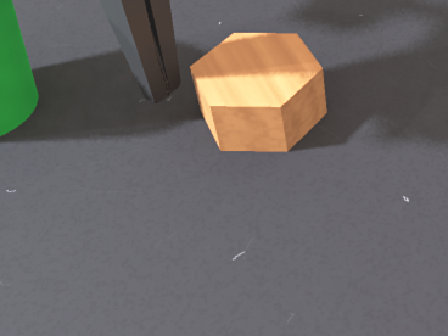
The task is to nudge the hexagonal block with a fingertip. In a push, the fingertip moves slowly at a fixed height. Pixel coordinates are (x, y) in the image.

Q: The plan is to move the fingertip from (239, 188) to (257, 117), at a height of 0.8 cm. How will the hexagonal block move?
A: It slides along with almost no turn.
